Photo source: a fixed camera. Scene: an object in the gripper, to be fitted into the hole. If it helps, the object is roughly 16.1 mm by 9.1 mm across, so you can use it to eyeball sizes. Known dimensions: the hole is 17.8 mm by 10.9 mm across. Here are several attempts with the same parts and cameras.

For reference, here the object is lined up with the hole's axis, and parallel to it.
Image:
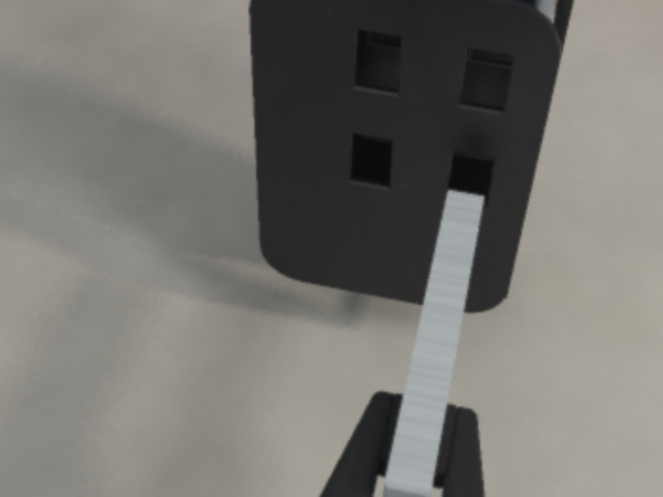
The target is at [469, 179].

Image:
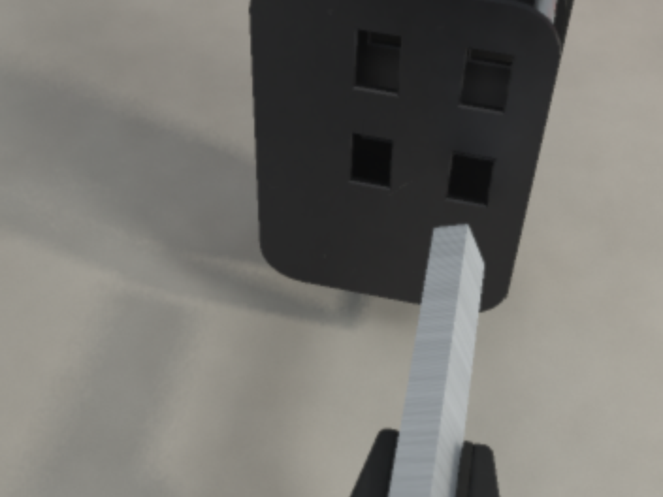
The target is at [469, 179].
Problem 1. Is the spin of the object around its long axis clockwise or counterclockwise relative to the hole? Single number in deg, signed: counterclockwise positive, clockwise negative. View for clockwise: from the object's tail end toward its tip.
22.1

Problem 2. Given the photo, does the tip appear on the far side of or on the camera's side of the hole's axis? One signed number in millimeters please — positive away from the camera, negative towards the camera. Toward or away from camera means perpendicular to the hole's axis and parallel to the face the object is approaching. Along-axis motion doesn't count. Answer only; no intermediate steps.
10.5

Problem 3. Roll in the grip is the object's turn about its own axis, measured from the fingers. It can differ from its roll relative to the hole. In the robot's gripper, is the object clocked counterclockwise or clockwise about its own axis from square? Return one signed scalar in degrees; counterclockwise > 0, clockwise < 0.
22.1

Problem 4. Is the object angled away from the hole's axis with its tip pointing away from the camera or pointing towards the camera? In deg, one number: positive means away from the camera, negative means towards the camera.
-0.9

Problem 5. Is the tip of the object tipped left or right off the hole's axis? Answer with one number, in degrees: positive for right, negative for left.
-2.2
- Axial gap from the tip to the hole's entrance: 14.0 mm

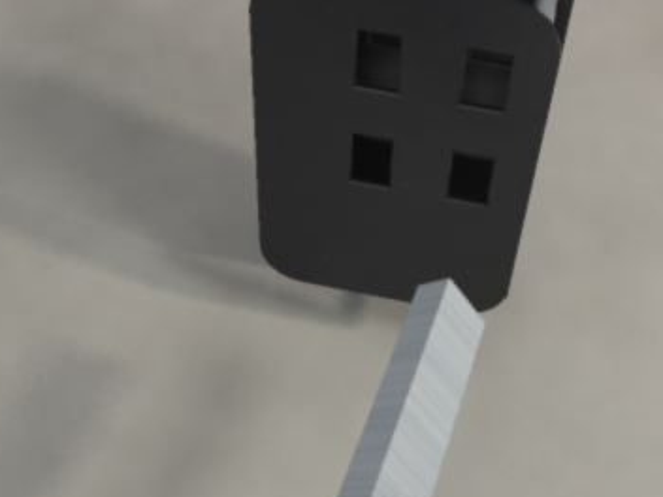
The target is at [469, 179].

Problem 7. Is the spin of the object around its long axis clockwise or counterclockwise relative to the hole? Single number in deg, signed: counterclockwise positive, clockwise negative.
39.2

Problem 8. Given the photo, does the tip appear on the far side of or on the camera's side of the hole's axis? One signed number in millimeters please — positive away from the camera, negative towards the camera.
1.2

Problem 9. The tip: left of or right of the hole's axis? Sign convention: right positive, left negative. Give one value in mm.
1.7

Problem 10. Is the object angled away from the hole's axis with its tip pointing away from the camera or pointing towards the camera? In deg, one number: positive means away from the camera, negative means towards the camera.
0.2

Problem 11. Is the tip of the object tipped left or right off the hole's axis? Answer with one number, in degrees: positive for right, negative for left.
6.5
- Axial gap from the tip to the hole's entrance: 40.6 mm

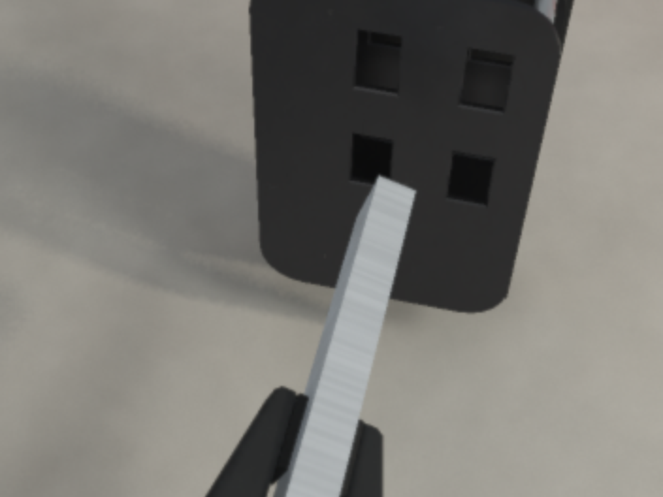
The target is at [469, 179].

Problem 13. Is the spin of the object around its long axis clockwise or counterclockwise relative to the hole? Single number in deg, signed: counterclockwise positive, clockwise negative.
-16.8

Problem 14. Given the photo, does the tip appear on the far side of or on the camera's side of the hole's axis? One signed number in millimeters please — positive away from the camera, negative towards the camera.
-14.8

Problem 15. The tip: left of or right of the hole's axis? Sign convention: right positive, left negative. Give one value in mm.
-19.0

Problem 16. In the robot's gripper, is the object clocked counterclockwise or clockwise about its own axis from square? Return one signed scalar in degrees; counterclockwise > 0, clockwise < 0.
6.3

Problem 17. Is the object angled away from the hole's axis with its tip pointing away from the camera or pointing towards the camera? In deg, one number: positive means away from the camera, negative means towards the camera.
0.0

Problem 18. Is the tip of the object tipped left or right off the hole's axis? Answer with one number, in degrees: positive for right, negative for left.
0.0
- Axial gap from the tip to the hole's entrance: 28.9 mm

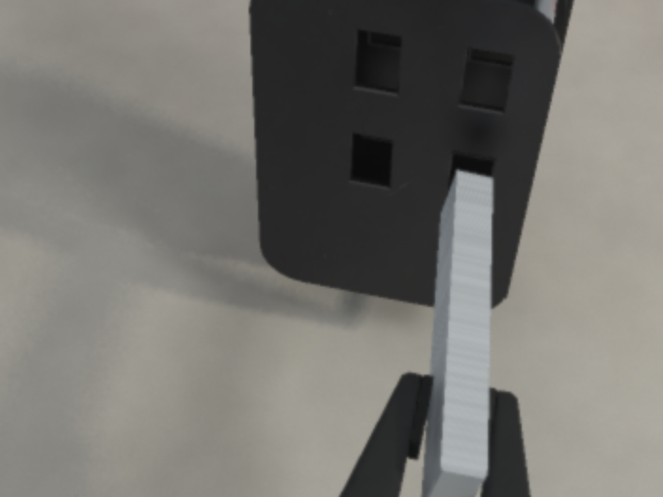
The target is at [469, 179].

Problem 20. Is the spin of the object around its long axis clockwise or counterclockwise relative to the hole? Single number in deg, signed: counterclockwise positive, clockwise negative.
-8.9

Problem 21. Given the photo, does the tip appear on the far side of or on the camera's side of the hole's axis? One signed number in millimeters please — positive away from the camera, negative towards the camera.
-6.0

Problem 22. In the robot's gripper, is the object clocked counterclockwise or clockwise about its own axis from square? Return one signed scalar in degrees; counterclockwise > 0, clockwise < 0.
-8.8

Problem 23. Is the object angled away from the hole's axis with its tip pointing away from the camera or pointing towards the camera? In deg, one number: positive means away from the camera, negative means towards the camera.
1.4

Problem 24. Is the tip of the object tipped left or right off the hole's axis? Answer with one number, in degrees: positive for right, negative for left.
-6.0
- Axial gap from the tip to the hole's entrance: 11.5 mm

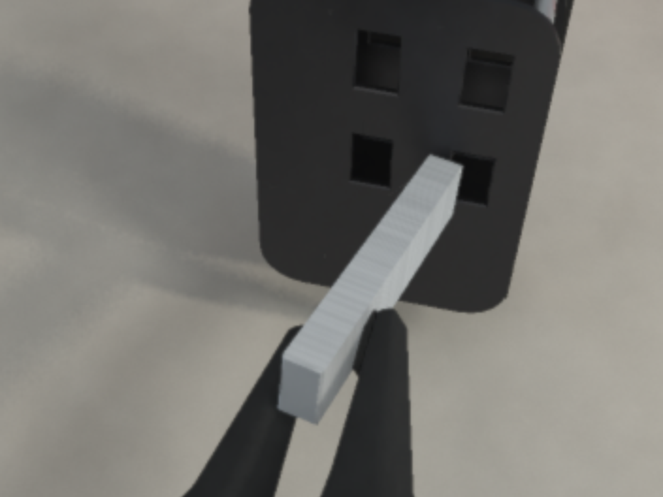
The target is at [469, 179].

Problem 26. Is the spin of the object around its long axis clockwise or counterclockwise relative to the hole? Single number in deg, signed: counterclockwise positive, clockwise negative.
-1.0

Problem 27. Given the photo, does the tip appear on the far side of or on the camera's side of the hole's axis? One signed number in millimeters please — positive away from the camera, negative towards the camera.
0.9

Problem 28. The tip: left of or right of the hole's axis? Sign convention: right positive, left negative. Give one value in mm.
-6.9

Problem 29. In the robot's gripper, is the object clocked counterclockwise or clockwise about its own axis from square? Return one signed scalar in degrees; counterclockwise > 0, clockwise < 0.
-32.5

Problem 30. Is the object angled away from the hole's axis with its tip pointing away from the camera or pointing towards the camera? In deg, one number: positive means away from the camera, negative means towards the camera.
9.7

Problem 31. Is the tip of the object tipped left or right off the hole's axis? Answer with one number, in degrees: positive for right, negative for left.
12.9
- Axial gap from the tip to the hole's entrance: 2.7 mm
